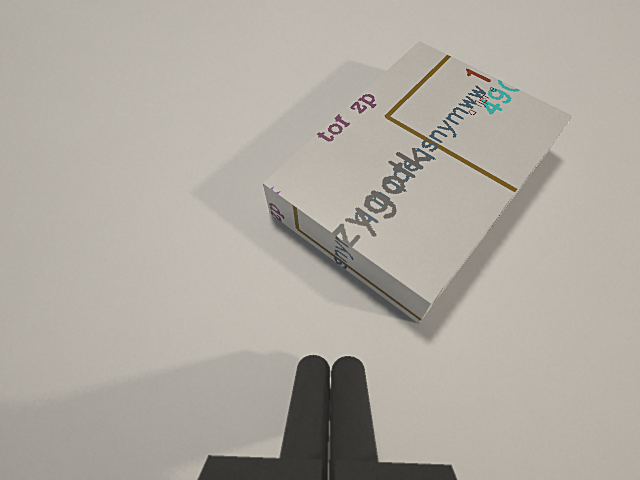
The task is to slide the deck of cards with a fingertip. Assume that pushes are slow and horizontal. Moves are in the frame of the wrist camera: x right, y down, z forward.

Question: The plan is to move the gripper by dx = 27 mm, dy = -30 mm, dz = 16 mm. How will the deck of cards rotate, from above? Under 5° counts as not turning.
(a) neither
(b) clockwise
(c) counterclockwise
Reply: c
